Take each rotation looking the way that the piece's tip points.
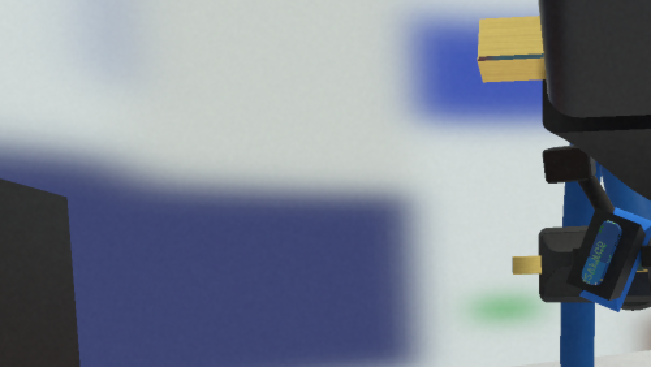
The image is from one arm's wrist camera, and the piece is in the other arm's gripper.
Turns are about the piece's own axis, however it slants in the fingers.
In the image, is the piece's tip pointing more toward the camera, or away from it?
toward
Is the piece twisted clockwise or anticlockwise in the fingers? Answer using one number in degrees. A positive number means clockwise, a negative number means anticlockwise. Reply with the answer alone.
-24
